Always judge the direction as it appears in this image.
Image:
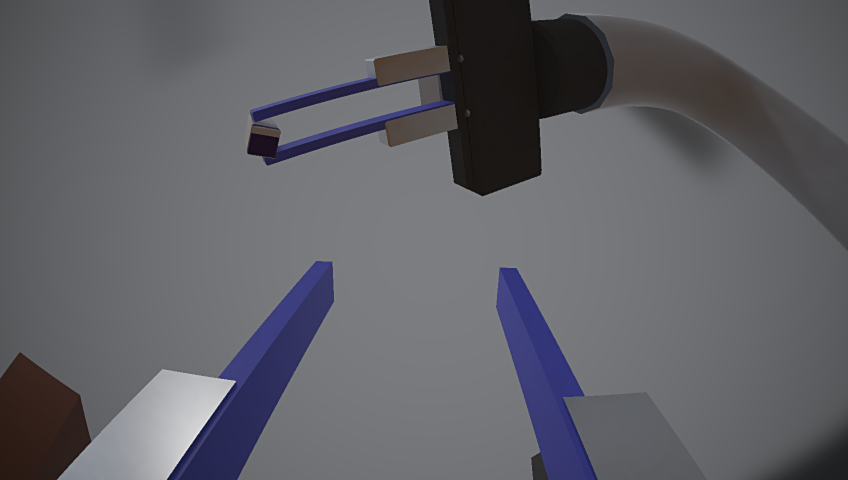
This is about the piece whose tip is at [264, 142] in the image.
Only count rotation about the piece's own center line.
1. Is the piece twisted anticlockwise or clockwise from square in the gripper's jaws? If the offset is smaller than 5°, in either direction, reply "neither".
clockwise

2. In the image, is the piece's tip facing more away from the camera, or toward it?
toward
